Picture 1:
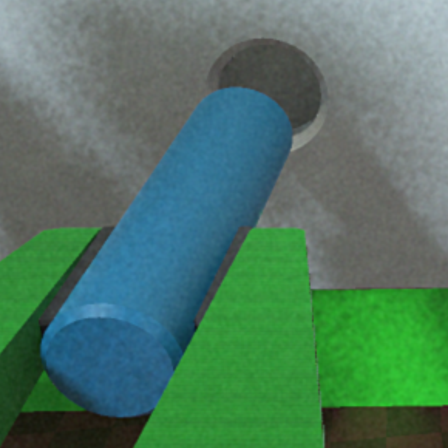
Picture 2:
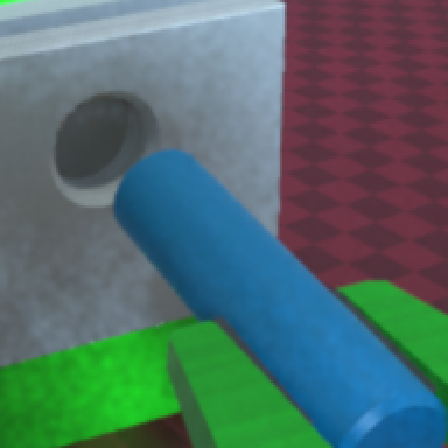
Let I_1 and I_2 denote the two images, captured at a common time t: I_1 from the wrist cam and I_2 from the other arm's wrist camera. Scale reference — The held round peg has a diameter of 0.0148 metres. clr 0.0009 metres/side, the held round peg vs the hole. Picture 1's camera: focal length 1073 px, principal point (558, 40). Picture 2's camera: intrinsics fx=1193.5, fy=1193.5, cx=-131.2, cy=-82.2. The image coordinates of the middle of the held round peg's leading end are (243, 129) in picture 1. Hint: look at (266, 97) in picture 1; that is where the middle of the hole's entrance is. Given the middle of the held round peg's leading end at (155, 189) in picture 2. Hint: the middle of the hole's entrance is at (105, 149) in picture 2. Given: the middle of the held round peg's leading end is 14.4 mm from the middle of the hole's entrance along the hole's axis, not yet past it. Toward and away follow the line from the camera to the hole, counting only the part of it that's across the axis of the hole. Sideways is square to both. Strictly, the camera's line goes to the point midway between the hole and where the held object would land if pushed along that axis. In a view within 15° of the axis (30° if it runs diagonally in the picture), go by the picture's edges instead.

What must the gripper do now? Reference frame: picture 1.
Swing the held round peg's back end 8.3° up in the image, pivoting on its leading end. Then push it straight in.
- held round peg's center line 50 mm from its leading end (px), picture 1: (113, 361)
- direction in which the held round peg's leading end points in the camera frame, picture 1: [0.00, -0.40, 0.92]
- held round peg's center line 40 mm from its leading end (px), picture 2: (331, 382)
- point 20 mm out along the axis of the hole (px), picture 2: (176, 205)
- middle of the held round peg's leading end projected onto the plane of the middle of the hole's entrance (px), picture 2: (106, 150)
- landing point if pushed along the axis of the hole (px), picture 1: (267, 98)

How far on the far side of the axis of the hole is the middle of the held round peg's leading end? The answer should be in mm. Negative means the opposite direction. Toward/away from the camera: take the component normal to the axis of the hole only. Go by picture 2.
0
